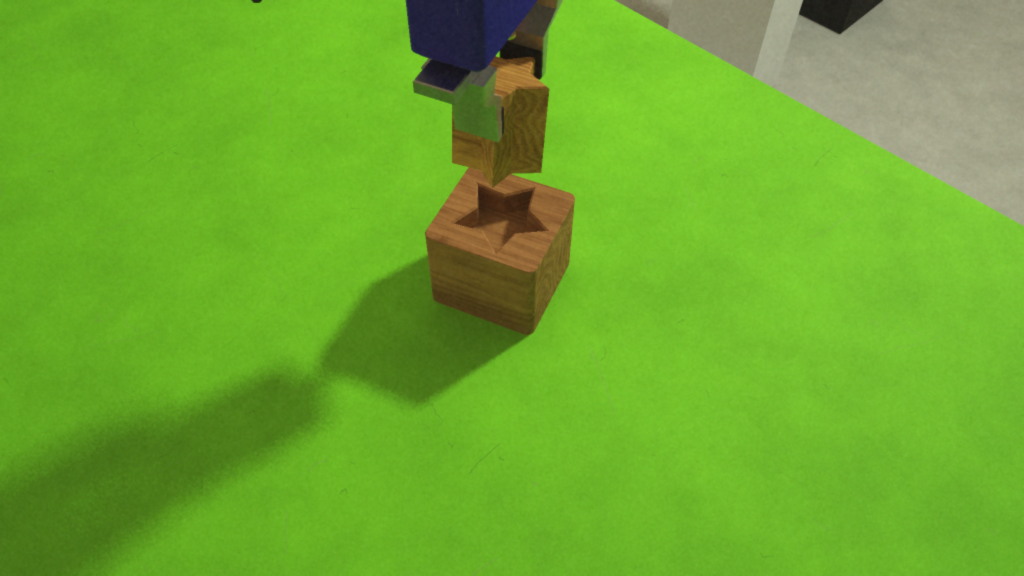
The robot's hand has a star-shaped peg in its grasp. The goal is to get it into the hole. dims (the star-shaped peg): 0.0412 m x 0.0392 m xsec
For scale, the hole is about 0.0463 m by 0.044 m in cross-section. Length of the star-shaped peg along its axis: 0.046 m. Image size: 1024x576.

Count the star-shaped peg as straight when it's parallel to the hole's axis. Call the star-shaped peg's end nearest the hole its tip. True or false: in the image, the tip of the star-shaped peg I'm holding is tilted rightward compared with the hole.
False

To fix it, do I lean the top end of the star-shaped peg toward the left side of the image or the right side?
Left side

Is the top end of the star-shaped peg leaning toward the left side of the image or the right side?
Right side

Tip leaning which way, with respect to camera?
Toward the camera.

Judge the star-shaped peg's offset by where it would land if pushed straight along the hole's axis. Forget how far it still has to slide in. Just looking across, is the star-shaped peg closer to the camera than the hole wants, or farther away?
closer

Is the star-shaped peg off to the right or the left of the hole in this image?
The left

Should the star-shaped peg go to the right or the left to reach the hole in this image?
The right

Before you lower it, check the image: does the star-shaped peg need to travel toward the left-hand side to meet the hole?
No
